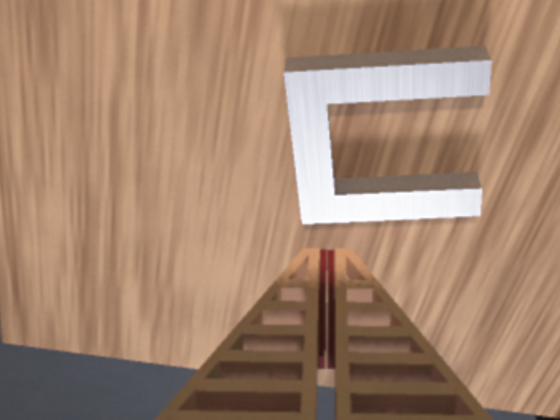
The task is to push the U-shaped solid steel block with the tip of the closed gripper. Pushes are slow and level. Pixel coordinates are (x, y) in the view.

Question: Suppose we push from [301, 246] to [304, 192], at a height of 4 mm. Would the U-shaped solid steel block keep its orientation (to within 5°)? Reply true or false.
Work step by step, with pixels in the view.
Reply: In the view, it goes mostly up.
The center of mass is at [370, 141].
The push's line passes left of the center of mass.
Pushing up, left of the center of mass, turns it clockwise.
Answer: false
